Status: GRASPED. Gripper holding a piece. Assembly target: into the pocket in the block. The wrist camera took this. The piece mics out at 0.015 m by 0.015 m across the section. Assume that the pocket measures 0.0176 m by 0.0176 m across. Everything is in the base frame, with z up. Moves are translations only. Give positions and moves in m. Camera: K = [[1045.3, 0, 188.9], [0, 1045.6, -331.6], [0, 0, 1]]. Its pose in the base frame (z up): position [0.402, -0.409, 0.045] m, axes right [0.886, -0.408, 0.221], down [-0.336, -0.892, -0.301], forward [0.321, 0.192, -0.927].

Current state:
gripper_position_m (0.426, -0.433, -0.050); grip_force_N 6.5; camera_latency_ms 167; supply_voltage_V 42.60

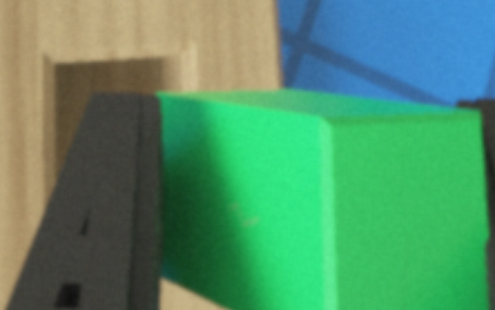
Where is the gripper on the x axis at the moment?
0.426 m

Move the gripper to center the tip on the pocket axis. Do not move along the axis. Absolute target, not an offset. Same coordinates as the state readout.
(0.424, -0.432, -0.050)

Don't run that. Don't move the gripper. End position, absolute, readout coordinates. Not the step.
(0.426, -0.433, -0.050)

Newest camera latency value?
167 ms
